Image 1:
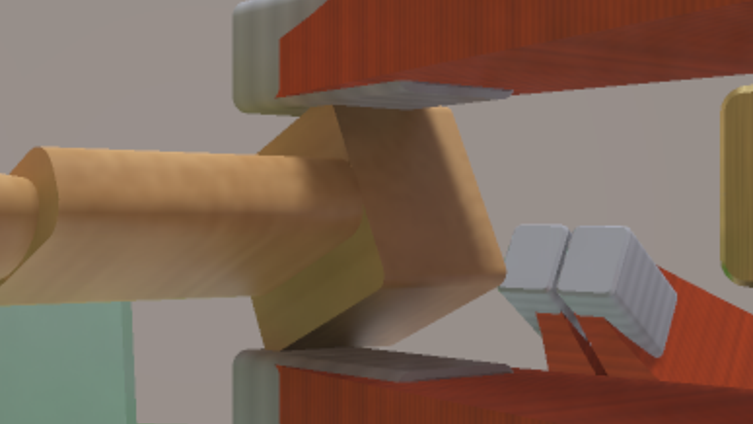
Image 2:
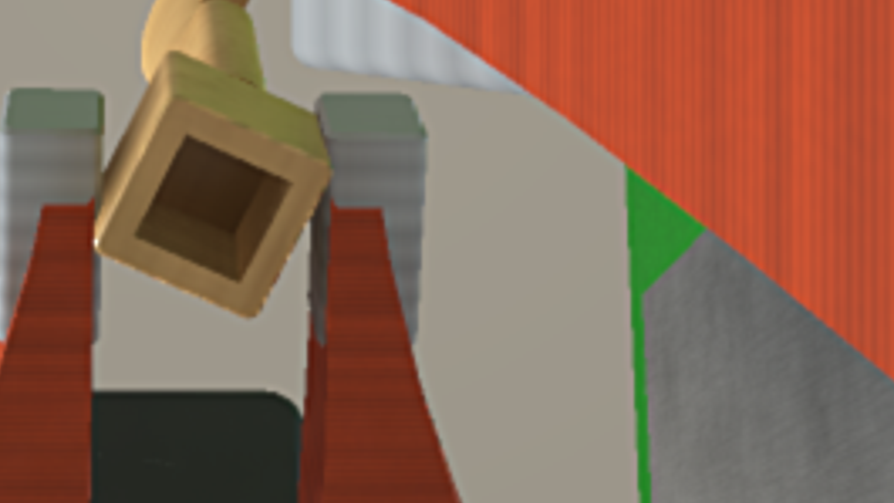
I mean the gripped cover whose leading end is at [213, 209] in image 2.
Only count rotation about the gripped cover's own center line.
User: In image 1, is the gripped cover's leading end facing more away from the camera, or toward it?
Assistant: away
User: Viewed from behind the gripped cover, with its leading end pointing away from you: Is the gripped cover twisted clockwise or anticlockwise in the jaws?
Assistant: anticlockwise
